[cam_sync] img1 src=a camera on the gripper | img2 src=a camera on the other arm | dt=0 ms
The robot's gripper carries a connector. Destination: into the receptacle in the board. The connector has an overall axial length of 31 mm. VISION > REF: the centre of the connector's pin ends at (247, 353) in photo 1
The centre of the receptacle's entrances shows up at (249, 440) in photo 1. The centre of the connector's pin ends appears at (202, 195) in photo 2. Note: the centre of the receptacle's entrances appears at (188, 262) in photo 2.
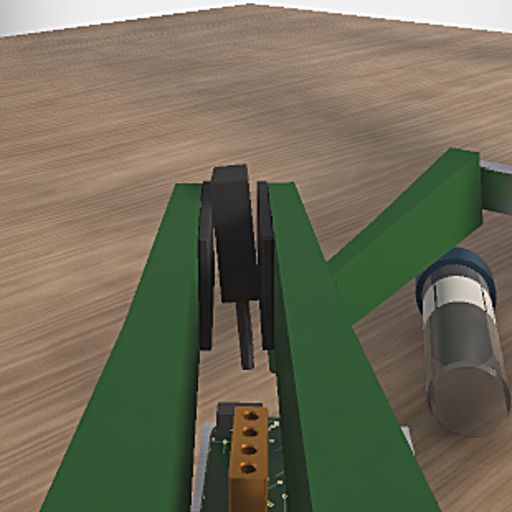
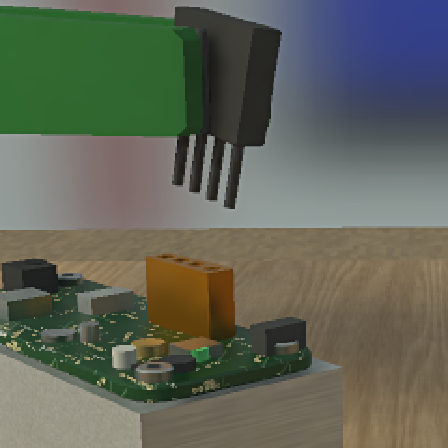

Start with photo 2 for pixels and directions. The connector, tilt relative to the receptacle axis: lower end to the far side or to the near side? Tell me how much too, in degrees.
far side, 5°
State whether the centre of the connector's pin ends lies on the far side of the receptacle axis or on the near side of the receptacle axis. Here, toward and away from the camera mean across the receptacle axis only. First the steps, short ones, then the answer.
Photo 2: lower end at (202, 195), receptacle at (188, 262)
Photo 1: lower end at (247, 353), receptacle at (249, 440)
Let g be the gap along the axis, d the offset away from photo 2's camera, and s the offset to the right in photo 2
s ≈ 3.1 mm
In photo 2 it looks 11.5 mm out along the axis: 0.98 g + 0.19 d = 11.5
In photo 1 it looks 13.4 mm out along the axis: 0.86 g - 0.42 d + 0.3 s = 13.4
Solving: g = 12.5 mm, d = -4.1 mm
Final answer: near side
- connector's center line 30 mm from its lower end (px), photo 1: (229, 175)
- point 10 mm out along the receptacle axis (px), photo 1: (248, 383)
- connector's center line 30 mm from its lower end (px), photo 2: (227, 20)
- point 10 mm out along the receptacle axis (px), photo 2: (185, 207)
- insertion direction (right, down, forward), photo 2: [0.03, 0.96, 0.27]
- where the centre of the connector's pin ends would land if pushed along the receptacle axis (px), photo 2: (205, 266)
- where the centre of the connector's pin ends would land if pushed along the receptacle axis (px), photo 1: (248, 423)
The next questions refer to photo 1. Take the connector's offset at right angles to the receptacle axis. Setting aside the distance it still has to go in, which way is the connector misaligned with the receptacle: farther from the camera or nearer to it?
Farther
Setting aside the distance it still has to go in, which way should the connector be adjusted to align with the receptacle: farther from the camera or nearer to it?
Nearer
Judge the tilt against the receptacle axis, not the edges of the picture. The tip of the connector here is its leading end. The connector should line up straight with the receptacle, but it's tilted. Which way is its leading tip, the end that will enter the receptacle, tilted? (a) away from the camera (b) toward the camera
b
